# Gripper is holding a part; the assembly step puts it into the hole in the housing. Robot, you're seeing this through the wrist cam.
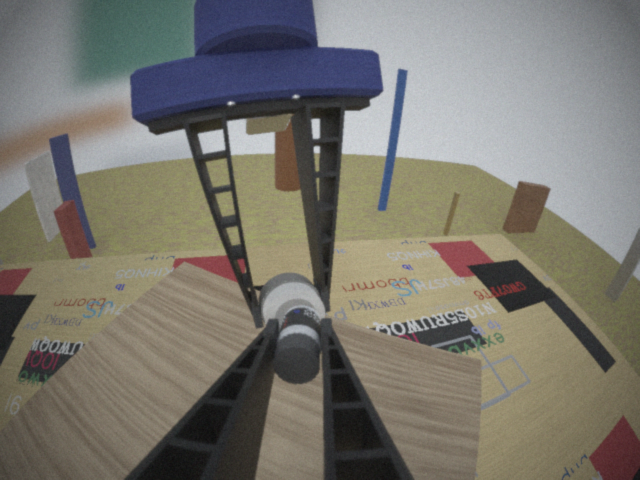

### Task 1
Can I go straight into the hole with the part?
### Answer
Not yet. Swing the part's tail end 14° to the right and 11° away from the viewer, pivoting on its leading end. Shift the part 2 mm to the left and 3 mm away from the viewer. Then guide it straight in.
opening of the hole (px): [295, 317]
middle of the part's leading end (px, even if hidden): [302, 321]
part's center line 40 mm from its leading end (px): [296, 362]
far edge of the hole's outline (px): [303, 333]
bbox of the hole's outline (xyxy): [274, 298, 316, 335]
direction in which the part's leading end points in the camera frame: [0.00, -0.21, 0.98]
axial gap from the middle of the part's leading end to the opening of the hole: 11 mm
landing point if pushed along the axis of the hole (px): [297, 311]
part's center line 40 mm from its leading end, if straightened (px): [325, 366]
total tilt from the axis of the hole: 18°
